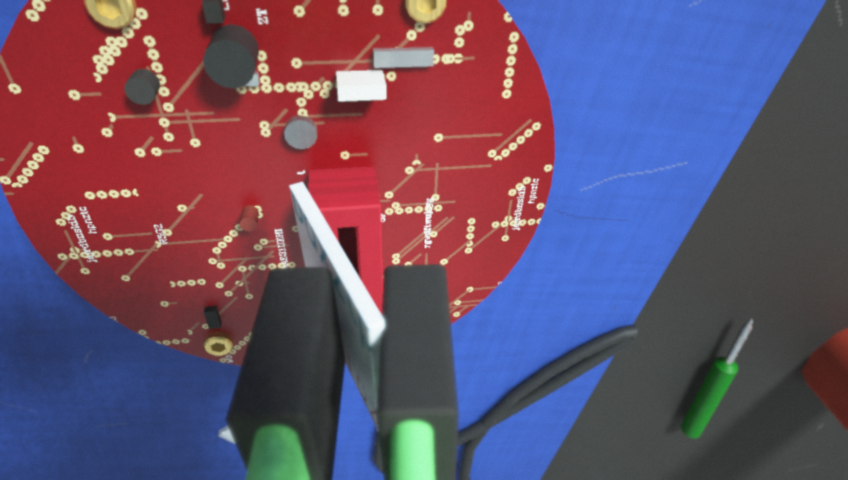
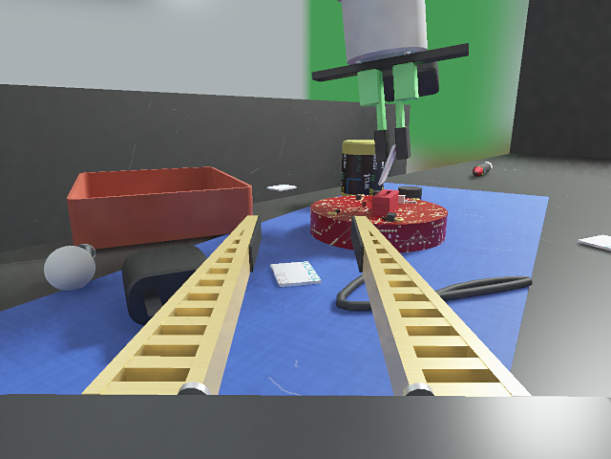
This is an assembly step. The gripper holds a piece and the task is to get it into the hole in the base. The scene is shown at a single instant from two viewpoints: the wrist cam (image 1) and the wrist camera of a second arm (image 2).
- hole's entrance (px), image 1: [350, 279]
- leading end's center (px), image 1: [306, 240]
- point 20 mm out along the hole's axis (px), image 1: [356, 357]
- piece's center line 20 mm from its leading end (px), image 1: [348, 320]
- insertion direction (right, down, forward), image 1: [-0.16, -0.62, 0.77]
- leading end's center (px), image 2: [382, 182]
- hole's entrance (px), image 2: [386, 193]
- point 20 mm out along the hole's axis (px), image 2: [387, 167]
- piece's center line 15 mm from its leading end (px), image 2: [388, 164]
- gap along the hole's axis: 6 mm
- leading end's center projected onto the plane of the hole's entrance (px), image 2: [381, 189]
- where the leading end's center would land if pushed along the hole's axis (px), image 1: [306, 219]
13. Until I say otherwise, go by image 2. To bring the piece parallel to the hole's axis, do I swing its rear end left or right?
left
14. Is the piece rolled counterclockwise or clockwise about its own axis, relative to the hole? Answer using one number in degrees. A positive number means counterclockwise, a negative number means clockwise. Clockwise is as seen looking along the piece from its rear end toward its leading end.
2
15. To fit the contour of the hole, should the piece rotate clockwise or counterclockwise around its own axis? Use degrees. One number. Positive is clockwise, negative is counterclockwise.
2
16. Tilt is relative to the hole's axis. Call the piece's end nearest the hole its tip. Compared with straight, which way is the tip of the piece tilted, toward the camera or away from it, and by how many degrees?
Away from the camera, 6°
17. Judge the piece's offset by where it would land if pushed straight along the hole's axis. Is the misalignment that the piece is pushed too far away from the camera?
Yes
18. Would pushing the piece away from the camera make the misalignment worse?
Yes
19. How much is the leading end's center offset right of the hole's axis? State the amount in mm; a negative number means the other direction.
-4
